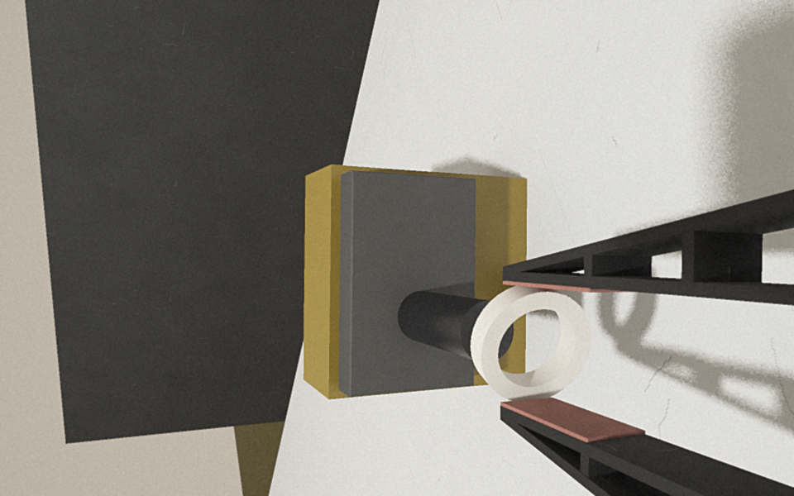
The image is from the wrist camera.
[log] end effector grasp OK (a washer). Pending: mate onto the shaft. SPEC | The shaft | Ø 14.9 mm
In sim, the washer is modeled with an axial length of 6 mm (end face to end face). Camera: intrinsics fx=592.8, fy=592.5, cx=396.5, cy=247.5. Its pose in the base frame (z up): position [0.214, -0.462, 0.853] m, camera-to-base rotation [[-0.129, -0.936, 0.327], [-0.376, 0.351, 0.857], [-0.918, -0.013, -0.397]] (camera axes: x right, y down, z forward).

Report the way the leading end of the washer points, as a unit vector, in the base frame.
[0.59, 0.80, -0.14]
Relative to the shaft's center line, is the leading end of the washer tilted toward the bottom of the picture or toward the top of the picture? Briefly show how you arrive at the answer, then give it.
Leading end at [524, 337]
10 mm back along its center line: [547, 358]
If it were straight, that would be at [555, 343]
The difference has a component of 15.6 px toward the bottom of the picture
At about 5.2 px/mm, that's 15.6 / 5.2 = 3.0 mm
Its back end leans asin(3.0 / 10) = 17° that way, so its leading end points toward the top of the picture
Final answer: Up
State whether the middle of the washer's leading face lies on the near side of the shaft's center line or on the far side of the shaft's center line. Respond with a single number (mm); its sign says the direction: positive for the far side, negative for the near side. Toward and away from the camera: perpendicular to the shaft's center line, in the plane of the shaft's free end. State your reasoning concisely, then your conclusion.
Leading end at [524, 337], shaft at [487, 331]
Gap along the axis ≈ 18.2 mm
Pushed straight on, it lands at [478, 326]
Its miss has a component of 9.6 px to the near side
Scale that way ≈ 3.59 px/mm
Offset = 9.6 / 3.59 = 2.7 mm
Final answer: -2.7
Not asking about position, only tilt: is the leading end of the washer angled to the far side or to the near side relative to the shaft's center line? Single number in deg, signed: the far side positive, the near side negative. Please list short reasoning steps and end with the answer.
Leading end at [524, 337]
10 mm back along its center line: [547, 358]
If it were straight, that would be at [555, 343]
The difference has a component of 2.9 px to the near side
At about 4.18 px/mm, that's 2.9 / 4.18 = 0.7 mm
Its back end leans asin(0.7 / 10) = 4° that way, so its leading end points to the far side
Final answer: 4
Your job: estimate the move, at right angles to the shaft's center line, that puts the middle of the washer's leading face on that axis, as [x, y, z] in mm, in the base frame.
[-1.2, 0.4, -2.4]
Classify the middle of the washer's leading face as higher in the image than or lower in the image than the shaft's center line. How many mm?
Higher, 0.7 mm
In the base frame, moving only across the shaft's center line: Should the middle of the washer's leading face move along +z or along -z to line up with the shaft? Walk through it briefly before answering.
Move toward the bottom of the picture ≈ 0.7 mm, along [-0.91, 0.34, 0.23]
Move to the far side ≈ 2.7 mm, along [-0.22, 0.08, -0.97]
z: 0.7 × 0.23 + 2.7 × -0.97 = -2.5 mm
Final answer: -z
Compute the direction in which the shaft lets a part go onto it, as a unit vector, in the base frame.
[0.35, 0.94, 0.00]
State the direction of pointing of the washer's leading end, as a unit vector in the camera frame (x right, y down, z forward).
[-0.25, -0.27, 0.93]
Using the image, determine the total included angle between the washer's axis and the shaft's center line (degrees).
18°
